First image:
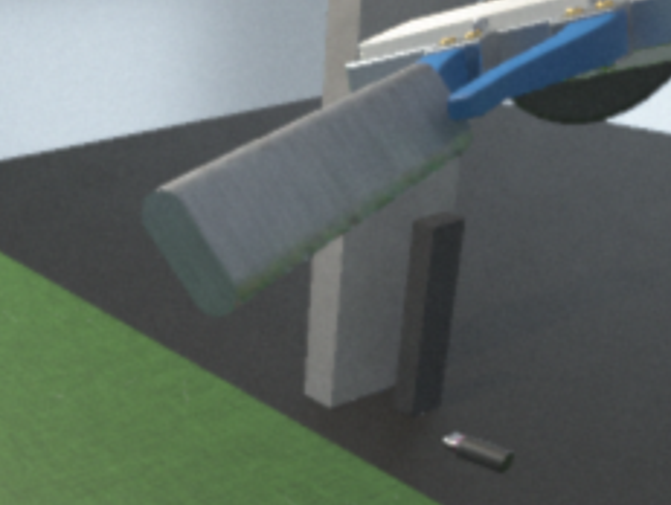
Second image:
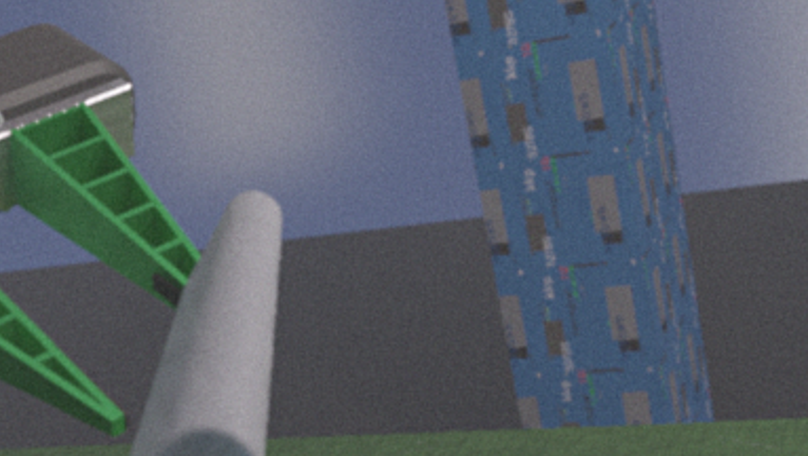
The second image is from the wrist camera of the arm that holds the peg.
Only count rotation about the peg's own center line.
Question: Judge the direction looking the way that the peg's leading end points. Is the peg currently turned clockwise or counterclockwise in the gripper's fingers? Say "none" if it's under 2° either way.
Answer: clockwise
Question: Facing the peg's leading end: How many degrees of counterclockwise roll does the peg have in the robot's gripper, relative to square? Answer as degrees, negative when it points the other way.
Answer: +25.5
